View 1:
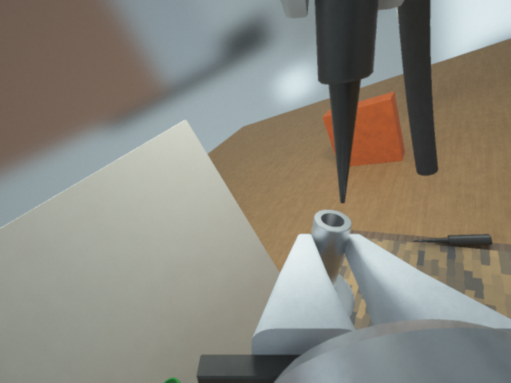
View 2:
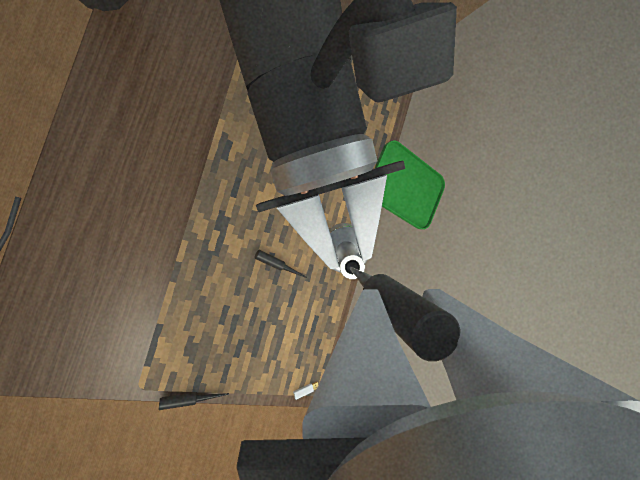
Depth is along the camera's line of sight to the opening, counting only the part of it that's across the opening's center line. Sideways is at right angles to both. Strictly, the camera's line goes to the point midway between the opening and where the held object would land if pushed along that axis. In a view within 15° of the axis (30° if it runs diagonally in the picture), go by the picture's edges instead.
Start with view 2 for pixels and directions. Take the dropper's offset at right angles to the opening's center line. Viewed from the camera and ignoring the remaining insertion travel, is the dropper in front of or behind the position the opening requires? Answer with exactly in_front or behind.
in_front
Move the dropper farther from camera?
Yes
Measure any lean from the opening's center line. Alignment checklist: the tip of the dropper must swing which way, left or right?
right
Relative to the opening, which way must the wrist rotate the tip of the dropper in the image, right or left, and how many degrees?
Right, 11 degrees
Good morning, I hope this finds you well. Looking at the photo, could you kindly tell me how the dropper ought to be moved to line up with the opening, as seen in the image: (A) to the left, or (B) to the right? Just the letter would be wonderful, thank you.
B
